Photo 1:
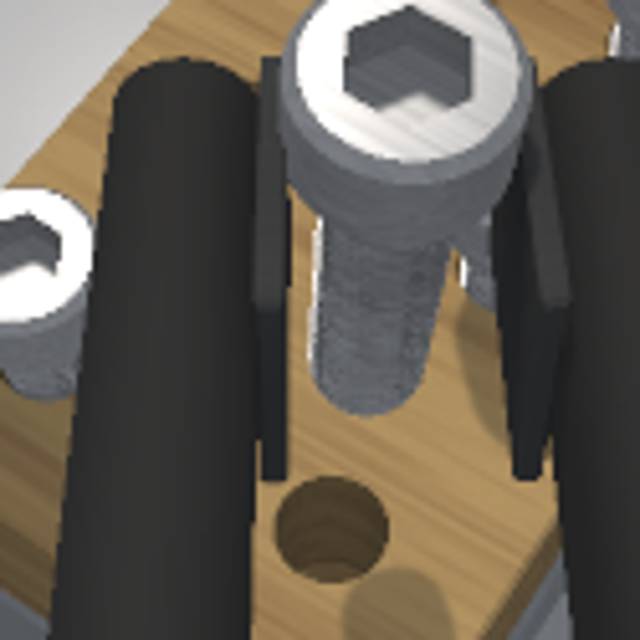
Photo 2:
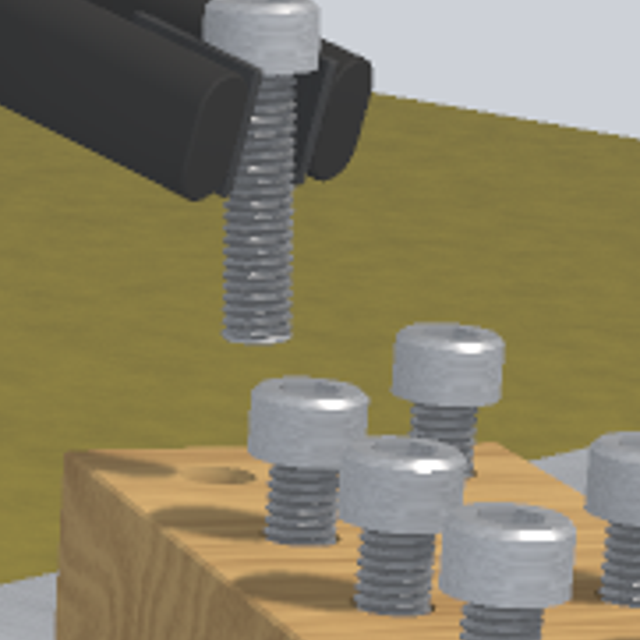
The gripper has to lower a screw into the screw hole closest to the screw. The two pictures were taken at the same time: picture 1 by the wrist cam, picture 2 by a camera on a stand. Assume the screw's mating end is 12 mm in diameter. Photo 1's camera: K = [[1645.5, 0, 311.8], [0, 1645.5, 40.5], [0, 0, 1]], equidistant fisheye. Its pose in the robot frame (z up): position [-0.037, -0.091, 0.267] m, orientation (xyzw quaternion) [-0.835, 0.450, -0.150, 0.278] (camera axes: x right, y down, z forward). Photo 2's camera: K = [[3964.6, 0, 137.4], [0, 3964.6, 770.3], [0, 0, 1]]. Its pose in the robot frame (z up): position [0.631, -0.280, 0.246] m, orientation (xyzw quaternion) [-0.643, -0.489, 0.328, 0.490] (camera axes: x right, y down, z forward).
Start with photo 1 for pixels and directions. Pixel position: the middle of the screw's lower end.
[366, 364]
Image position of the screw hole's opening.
[331, 529]
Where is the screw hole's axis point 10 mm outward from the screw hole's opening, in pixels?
[332, 498]
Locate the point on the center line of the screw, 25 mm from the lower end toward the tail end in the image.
[382, 253]
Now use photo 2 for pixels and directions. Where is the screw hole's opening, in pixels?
[217, 475]
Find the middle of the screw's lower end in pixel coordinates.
[256, 338]
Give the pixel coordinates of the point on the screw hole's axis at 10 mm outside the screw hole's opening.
[221, 417]
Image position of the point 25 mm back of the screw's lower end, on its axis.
[259, 186]
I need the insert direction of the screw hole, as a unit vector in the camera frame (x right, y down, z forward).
[-0.06, 0.95, 0.31]
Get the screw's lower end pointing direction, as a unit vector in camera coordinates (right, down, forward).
[-0.01, 0.95, 0.30]
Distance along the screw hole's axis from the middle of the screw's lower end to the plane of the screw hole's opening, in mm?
25.5 mm
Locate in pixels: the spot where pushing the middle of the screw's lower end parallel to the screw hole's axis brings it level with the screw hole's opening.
[246, 488]
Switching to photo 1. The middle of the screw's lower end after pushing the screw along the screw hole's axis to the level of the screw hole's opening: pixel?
[359, 459]
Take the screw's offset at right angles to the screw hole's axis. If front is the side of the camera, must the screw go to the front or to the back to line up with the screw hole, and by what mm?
To the front, 8.8 mm.
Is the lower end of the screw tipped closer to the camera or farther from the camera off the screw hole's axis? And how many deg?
2.4° farther
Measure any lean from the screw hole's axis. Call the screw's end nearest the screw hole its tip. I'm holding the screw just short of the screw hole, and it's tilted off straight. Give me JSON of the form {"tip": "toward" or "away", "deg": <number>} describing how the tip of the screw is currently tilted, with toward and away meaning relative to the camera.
{"tip": "away", "deg": 2.4}
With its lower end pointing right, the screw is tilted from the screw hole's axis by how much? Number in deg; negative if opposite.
-1.7
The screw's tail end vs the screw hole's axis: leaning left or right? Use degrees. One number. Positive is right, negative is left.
1.7
